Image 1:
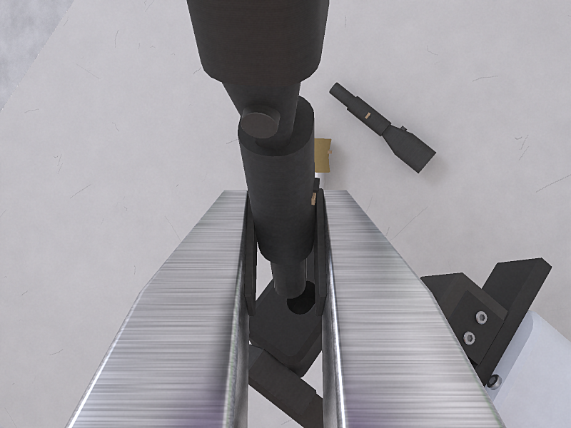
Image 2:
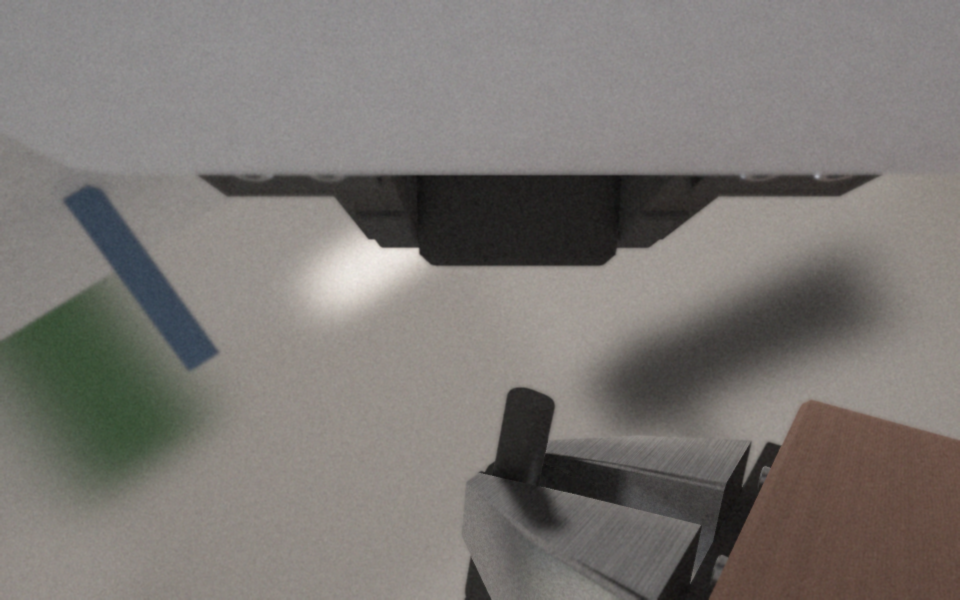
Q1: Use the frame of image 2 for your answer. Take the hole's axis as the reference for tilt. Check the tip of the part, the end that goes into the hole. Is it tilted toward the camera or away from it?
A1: Toward the camera

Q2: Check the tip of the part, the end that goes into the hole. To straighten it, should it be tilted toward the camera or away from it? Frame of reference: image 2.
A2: Away from it

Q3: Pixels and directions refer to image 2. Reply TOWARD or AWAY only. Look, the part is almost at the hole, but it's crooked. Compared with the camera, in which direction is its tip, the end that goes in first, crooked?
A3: TOWARD

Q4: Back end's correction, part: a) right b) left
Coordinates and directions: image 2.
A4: a

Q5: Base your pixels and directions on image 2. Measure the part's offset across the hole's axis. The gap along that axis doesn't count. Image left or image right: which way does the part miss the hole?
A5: Image right

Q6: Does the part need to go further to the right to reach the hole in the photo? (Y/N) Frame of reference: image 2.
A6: N
